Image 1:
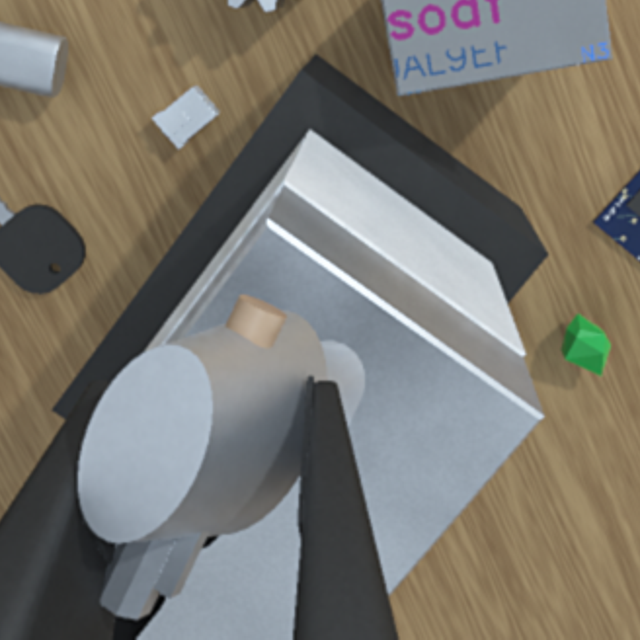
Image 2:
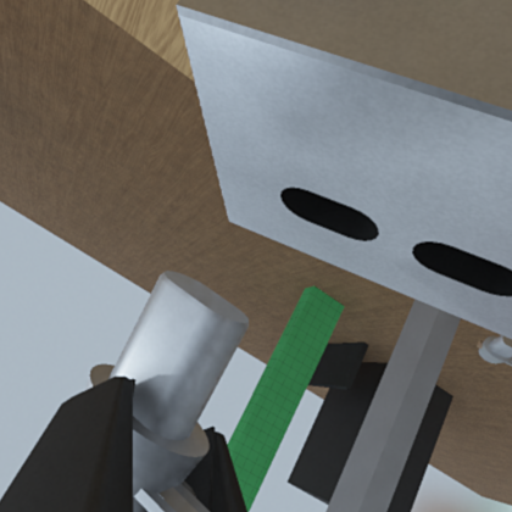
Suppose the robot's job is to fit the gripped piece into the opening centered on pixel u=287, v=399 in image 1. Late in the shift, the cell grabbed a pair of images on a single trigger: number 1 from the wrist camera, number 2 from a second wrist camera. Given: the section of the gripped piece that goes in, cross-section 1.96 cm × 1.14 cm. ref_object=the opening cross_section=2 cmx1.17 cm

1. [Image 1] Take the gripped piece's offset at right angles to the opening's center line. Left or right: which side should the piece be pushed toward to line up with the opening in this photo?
left

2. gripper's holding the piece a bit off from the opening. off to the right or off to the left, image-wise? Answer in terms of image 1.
to the right

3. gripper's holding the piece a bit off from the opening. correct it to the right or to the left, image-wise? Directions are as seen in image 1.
to the left

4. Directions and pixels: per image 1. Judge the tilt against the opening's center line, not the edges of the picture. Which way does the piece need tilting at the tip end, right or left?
Left

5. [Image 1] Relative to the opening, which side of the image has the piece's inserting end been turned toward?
Right

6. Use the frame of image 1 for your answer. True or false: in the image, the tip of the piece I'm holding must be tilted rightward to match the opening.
False

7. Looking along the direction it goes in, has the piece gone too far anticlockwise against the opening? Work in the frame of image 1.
Yes

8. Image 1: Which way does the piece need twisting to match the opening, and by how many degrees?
Clockwise, 14°

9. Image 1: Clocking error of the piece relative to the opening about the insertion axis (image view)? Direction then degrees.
CCW 14 deg

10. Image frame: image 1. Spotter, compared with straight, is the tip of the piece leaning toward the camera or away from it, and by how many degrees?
Away from the camera, 18°

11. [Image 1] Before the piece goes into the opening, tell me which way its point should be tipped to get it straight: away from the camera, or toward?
Toward

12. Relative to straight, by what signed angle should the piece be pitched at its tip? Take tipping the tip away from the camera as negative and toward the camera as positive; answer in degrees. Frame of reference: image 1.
+18°

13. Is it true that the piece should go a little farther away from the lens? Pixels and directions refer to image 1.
Yes

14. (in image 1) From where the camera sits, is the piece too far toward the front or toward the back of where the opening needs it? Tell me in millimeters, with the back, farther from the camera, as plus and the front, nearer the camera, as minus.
-12.3 mm

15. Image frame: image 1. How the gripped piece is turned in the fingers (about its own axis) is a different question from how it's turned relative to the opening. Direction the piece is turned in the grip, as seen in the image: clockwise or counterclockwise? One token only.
clockwise

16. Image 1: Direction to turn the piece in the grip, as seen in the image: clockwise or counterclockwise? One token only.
counterclockwise

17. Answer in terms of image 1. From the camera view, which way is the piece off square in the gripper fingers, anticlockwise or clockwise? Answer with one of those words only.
clockwise
